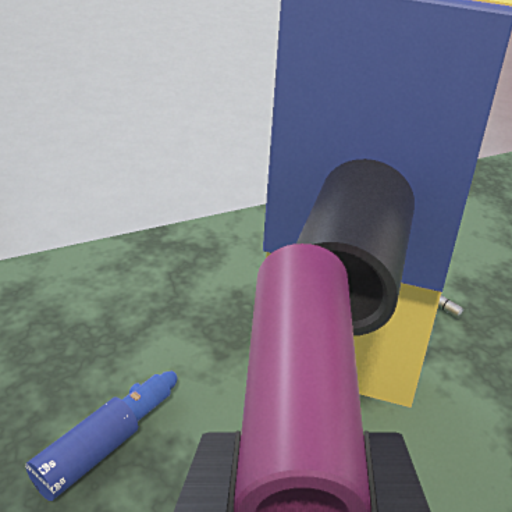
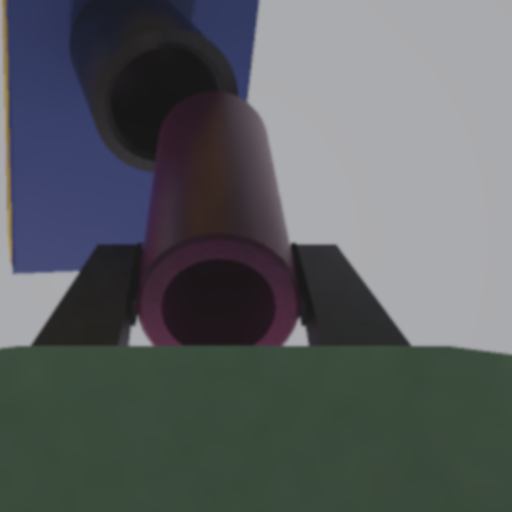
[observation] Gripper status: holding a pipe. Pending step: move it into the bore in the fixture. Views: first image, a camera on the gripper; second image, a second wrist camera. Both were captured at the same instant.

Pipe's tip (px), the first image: (302, 281)
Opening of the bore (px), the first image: (338, 291)
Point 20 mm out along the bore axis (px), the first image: (323, 338)
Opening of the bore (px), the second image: (167, 104)
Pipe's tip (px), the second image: (213, 144)
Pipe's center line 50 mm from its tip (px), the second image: (216, 251)
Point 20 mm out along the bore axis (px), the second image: (187, 134)
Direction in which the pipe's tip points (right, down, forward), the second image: [0.00, -0.47, 0.88]
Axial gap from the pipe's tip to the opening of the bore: 7.7 mm
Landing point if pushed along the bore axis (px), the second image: (204, 133)
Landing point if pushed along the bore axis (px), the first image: (308, 264)
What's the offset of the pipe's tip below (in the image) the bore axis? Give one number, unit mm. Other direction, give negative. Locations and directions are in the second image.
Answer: 7.8
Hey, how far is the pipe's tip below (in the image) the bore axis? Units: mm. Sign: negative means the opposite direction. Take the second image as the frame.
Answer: 7.8
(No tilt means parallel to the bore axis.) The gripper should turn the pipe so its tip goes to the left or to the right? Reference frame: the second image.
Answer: So the tip goes to the left.
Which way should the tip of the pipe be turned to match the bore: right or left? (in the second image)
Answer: Left
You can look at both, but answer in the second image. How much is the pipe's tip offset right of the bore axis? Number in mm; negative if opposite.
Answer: 8.9
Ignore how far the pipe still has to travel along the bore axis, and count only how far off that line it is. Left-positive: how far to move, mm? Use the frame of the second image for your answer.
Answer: 8.9 mm
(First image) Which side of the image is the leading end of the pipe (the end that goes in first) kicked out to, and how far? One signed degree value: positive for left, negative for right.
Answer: 14°
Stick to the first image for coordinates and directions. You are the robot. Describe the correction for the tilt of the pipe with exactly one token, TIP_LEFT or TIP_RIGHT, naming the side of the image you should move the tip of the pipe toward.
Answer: TIP_RIGHT
